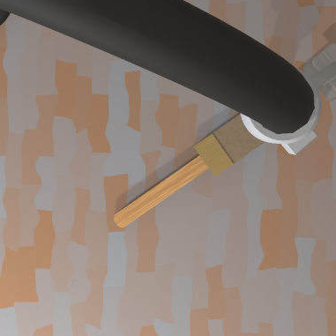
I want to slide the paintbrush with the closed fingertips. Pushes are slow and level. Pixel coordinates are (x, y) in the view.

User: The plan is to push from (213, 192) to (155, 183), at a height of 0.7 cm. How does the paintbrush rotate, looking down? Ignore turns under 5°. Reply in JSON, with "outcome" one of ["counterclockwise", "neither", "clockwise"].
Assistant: {"outcome": "clockwise"}

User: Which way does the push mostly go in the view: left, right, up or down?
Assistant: left
